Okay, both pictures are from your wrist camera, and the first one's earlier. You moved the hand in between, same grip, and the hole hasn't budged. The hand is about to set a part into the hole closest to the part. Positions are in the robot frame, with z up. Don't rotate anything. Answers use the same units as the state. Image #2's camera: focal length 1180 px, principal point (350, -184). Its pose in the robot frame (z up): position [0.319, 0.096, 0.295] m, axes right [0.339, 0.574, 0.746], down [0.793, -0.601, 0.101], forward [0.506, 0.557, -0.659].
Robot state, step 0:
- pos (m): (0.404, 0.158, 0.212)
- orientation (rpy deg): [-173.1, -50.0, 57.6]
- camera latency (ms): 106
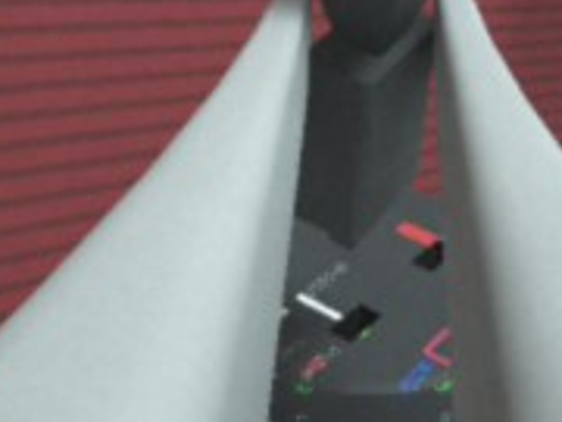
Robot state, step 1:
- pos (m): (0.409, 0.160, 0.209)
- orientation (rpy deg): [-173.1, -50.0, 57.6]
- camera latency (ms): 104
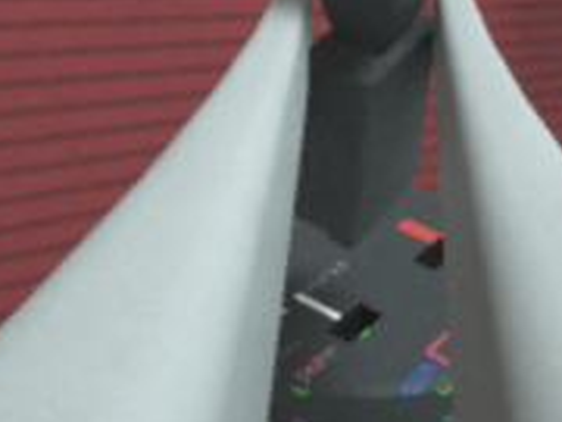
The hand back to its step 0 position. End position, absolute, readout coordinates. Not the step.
(0.404, 0.158, 0.212)
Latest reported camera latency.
104 ms
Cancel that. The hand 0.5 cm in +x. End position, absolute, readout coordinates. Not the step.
(0.414, 0.160, 0.209)
